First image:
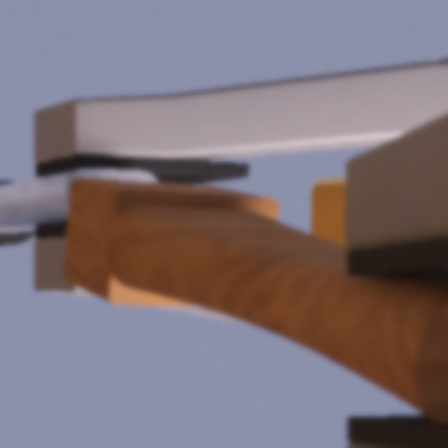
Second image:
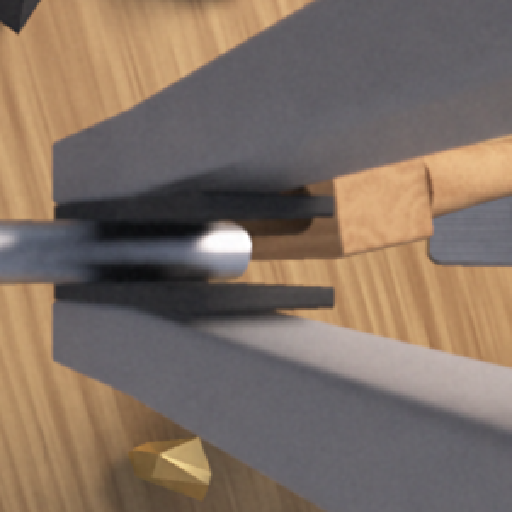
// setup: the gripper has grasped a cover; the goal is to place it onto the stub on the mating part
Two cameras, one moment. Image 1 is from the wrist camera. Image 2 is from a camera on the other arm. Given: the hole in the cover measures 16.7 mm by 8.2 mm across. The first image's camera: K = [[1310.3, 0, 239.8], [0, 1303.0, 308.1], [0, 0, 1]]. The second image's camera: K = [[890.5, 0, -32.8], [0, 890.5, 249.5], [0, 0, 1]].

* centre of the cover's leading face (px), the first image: [143, 233]
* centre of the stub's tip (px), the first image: [114, 195]
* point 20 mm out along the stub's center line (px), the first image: [168, 187]
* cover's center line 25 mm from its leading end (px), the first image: [215, 256]
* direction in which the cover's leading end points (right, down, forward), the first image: [-0.44, -0.17, 0.88]
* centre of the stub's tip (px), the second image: [208, 251]
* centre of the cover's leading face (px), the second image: [269, 209]
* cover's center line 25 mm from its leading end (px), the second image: [383, 188]
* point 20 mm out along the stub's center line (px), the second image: [312, 251]
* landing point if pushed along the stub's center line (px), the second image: [208, 207]
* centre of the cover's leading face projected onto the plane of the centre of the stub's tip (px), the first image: [113, 235]
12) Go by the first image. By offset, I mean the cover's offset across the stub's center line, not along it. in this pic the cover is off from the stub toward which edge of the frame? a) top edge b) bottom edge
b
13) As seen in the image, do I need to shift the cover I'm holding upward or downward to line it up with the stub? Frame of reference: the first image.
upward
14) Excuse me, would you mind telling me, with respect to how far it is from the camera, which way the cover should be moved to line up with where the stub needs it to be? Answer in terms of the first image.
Farther from the camera
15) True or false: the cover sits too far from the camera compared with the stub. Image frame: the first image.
False
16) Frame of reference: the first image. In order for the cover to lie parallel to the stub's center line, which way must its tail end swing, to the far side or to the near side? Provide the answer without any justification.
far side
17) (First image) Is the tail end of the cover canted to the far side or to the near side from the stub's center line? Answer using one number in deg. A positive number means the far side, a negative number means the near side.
-2
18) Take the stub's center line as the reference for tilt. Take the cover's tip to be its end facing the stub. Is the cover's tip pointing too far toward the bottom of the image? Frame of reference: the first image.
No
